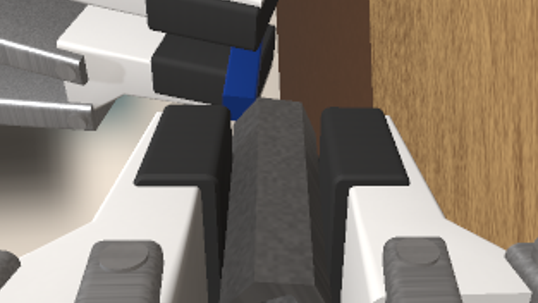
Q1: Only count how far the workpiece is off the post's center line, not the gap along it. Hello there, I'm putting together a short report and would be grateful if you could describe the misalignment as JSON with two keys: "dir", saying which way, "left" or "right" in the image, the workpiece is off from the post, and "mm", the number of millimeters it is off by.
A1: {"dir": "right", "mm": 7.2}
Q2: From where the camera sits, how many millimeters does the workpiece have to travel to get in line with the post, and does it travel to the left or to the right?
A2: 7.2 mm, to the left
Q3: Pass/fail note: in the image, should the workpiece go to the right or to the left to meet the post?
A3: To the left
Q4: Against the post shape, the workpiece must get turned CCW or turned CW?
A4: CW
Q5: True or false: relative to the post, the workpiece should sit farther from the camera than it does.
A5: True
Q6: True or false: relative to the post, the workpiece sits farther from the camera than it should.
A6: False
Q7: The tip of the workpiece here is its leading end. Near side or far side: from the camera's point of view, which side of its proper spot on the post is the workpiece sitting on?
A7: Near side
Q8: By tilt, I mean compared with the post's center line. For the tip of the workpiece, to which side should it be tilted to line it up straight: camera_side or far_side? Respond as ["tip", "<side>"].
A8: ["tip", "camera_side"]
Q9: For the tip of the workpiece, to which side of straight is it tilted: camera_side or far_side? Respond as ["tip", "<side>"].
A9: ["tip", "far_side"]
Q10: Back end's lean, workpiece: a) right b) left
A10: a
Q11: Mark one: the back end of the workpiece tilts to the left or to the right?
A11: right
